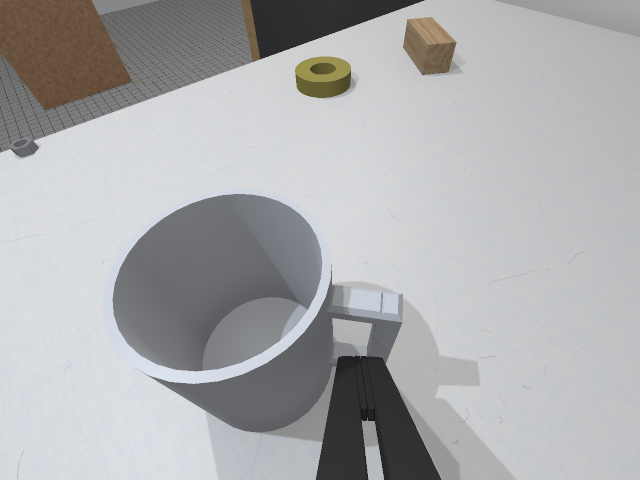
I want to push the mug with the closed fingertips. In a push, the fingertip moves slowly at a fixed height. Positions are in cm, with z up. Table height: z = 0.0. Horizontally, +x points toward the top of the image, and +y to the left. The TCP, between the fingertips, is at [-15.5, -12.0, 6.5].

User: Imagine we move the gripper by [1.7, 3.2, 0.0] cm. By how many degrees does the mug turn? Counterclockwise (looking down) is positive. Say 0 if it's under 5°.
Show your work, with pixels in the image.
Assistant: The push goes from [360, 361] to [285, 322].
In the image, it goes mostly left.
The center of mass is at [263, 328]. Projected to the push's height, it's at [255, 310].
The push's line passes through the center of mass.
Pushing left, through the center of mass, slides it with almost no turn.
Answer: 0
